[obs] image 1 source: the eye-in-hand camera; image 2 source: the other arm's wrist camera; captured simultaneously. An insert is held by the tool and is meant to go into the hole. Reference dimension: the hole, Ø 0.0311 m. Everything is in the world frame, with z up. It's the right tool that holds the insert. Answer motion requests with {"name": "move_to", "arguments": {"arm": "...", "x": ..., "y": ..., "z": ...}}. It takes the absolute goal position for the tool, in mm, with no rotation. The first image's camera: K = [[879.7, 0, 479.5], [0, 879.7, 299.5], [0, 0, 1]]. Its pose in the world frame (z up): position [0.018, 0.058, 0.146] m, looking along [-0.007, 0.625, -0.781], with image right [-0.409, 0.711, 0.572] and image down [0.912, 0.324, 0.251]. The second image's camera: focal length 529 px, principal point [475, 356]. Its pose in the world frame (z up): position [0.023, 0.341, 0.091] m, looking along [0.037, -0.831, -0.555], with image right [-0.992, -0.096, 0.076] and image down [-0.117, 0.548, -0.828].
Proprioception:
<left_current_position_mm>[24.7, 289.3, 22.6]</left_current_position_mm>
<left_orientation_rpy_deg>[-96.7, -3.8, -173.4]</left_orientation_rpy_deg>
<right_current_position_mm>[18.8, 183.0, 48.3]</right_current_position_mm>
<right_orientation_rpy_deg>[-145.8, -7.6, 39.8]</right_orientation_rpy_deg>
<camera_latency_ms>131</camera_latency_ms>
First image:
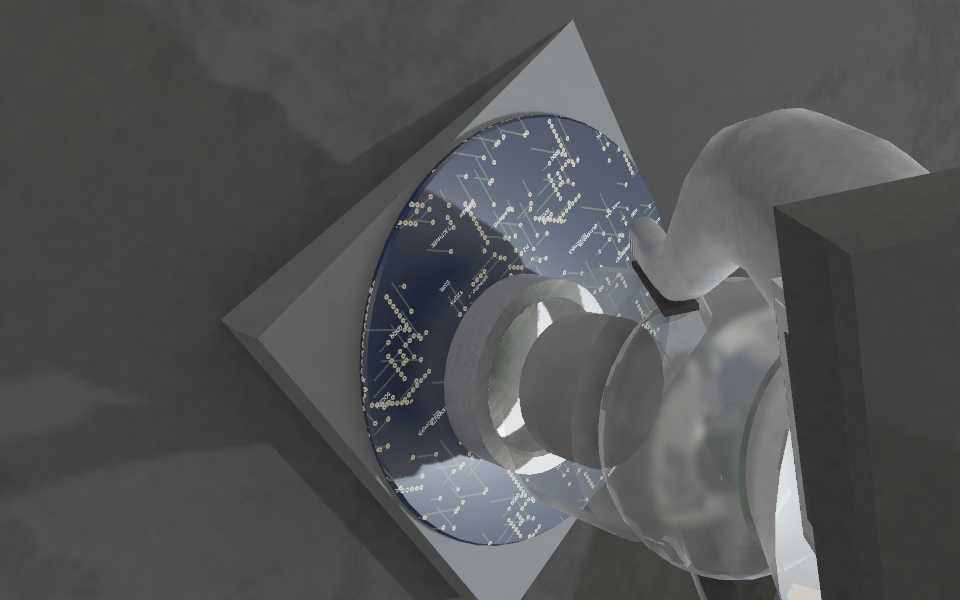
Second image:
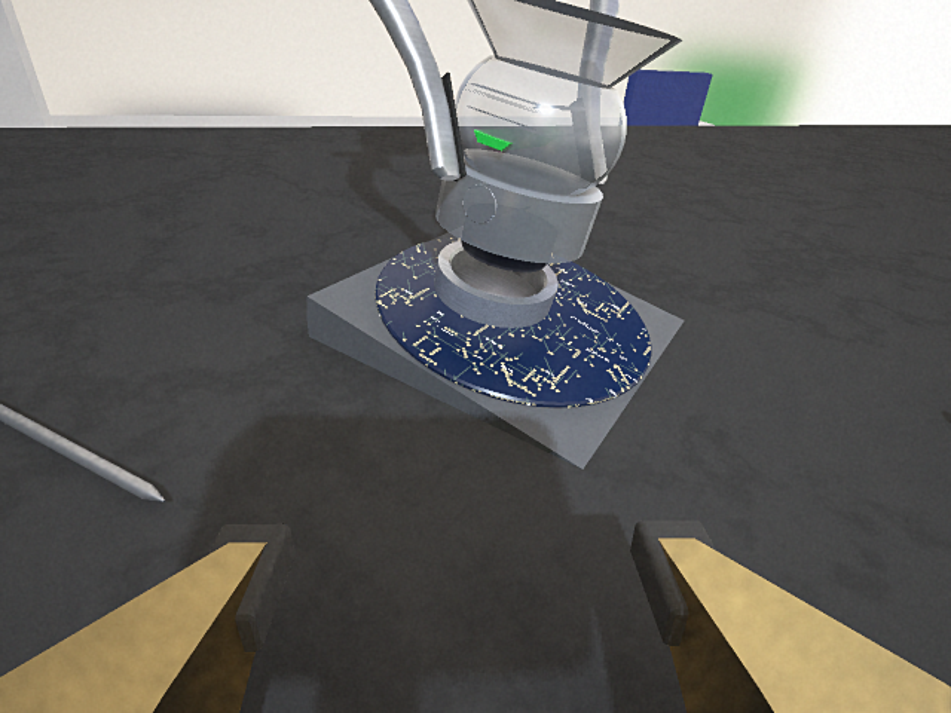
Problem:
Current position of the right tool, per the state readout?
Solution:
[18.8, 183.0, 48.3]
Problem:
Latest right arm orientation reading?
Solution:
[-145.8, -7.6, 39.8]
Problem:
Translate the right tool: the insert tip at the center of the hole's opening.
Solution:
{"name": "move_to", "arguments": {"arm": "right", "x": 19.9, "y": 182.2, "z": 42.2}}
